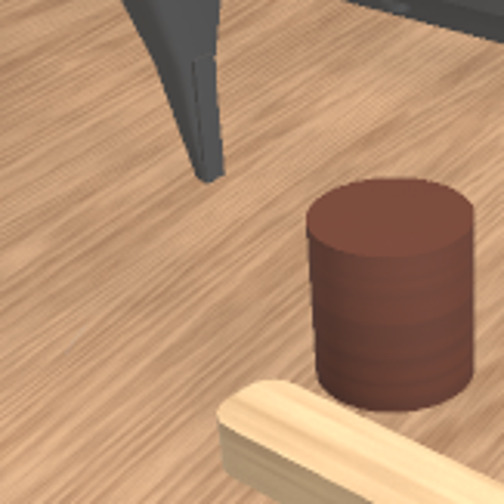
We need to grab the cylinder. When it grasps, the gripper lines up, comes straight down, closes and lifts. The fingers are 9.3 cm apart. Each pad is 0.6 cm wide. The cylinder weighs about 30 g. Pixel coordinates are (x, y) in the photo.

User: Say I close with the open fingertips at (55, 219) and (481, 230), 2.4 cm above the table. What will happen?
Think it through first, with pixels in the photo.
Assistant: Way in: clear.
The fingers overlap it by 1.2 cm from their tips.
They only catch its edge, so the first finger pushes it aside.
Answer: A finger catches its edge, and pushes it aside.
